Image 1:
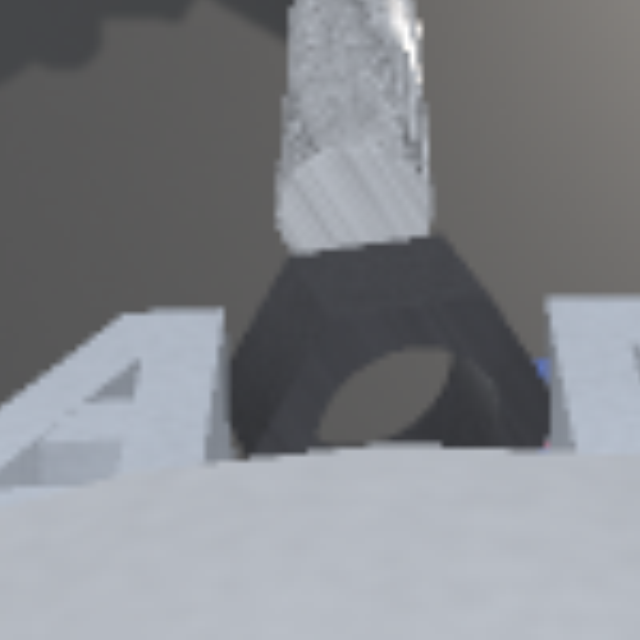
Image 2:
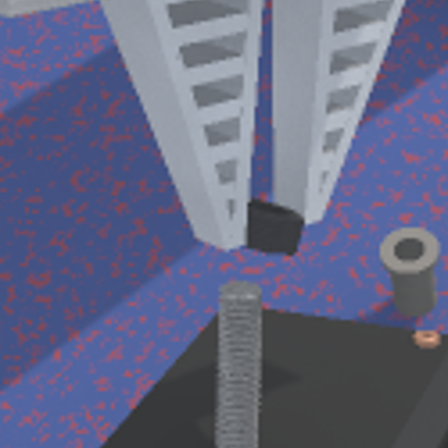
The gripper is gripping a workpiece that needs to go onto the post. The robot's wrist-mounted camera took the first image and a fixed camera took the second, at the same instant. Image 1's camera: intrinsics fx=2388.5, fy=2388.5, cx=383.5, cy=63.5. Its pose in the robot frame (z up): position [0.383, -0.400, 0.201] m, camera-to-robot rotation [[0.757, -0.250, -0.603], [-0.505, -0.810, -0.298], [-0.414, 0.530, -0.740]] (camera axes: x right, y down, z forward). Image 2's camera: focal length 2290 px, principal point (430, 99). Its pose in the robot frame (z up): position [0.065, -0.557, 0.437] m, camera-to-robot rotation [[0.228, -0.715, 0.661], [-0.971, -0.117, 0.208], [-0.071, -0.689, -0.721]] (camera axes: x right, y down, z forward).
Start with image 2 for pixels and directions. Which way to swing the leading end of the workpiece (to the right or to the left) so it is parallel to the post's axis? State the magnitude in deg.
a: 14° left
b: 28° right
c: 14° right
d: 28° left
c

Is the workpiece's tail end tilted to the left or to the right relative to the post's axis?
Right

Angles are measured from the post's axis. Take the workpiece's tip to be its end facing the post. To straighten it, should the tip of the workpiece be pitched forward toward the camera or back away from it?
The tip should be pitched back away from the camera.

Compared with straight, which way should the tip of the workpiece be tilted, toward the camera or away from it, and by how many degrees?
Away from the camera, 10°

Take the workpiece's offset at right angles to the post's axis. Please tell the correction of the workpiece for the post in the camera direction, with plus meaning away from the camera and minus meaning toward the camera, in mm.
+2.2 mm

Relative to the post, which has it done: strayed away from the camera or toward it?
toward
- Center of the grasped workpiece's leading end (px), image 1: (364, 364)
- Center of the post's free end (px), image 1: (354, 215)
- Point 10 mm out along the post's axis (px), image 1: (355, 301)
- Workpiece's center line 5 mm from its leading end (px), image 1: (397, 415)
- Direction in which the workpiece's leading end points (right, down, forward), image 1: [-0.30, -0.36, 0.89]
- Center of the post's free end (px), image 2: (241, 288)
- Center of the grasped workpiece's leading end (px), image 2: (256, 243)
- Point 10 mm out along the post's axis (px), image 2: (242, 237)
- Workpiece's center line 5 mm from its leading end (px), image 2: (264, 217)
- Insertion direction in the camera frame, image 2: [-0.05, 0.95, 0.30]
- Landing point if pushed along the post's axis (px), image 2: (255, 293)
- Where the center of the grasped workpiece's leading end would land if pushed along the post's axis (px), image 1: (363, 276)
